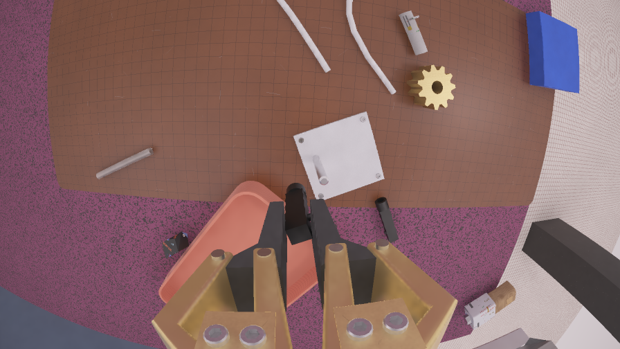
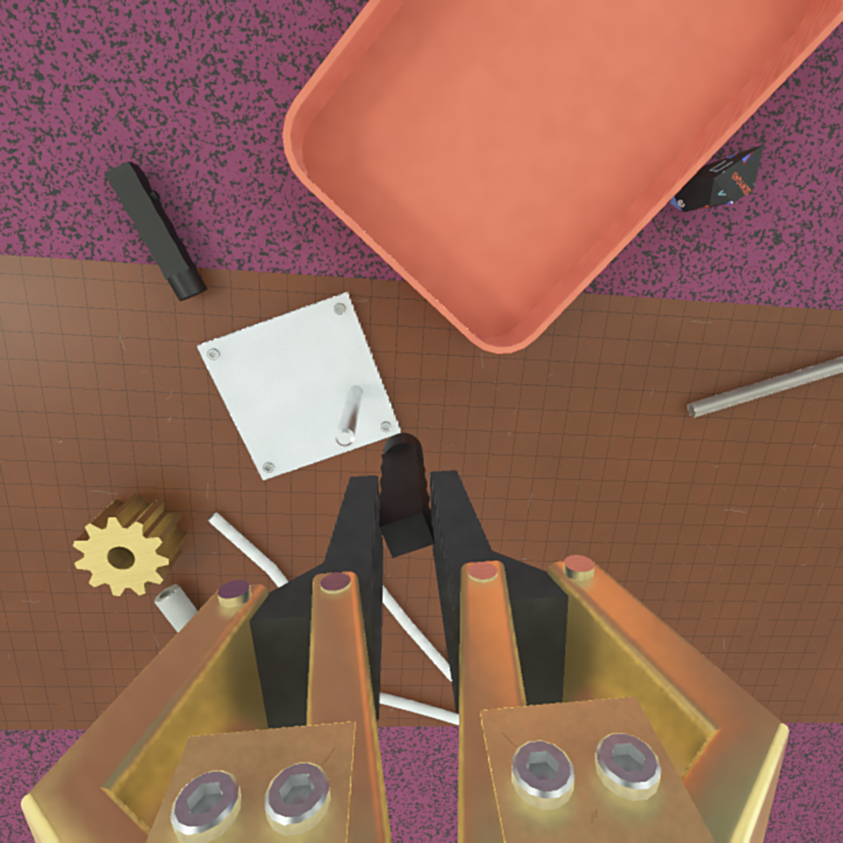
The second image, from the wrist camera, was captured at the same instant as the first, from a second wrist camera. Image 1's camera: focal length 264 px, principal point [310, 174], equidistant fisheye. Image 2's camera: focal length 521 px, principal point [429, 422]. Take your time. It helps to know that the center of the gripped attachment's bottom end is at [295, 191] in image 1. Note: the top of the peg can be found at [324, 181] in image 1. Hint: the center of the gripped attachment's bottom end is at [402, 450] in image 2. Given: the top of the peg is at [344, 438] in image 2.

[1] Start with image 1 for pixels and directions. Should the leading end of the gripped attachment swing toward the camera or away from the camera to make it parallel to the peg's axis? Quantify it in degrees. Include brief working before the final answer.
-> Leading end at [295, 191]
50 mm back along its center line: [298, 233]
If it were straight, that would be at [298, 233]
The difference has a component of 0.1 px away from the camera
At about 1.89 px/mm, that's 0.1 / 1.89 = 0.1 mm
Its tail end leans asin(0.1 / 50) = 0° that way
Answer: 0 degrees

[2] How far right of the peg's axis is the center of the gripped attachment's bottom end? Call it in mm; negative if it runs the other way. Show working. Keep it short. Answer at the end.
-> Leading end at [295, 191], peg at [324, 181]
Gap along the axis ≈ 15.2 mm
Pushed straight on, it lands at [295, 183]
Its miss has a component of 28.5 px left
Scale that way ≈ 1.47 px/mm
Offset = 28.5 / 1.47 = 19.4 mm
Answer: -19.4

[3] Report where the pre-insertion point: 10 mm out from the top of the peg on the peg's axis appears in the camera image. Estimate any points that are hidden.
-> [326, 186]

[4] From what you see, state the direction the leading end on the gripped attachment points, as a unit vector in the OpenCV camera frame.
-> [-0.08, -0.31, 0.95]

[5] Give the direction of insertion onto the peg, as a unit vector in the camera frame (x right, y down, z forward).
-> [-0.07, -0.31, 0.95]

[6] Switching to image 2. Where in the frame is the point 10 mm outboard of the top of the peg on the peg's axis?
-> [341, 449]

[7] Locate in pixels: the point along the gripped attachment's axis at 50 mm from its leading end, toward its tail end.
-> [407, 532]

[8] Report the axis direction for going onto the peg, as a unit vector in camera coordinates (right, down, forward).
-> [-0.07, -0.31, 0.95]

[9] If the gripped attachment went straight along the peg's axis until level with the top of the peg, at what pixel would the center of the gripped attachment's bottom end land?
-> [401, 434]

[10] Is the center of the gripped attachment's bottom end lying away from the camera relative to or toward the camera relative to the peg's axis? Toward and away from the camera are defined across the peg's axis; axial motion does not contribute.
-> toward
